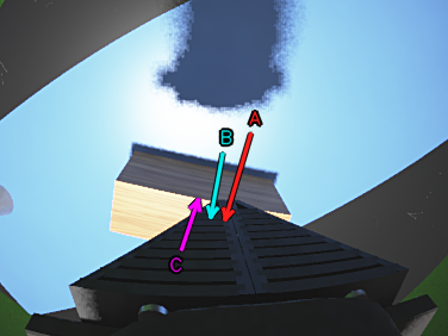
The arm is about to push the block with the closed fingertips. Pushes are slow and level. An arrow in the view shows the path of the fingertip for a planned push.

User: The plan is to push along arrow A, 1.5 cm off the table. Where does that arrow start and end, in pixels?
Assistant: From (250, 134) to (225, 219)

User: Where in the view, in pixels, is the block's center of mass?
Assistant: (199, 204)

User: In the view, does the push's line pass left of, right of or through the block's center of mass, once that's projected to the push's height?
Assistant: Right of it

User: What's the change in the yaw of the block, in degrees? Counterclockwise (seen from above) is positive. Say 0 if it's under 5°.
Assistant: -38
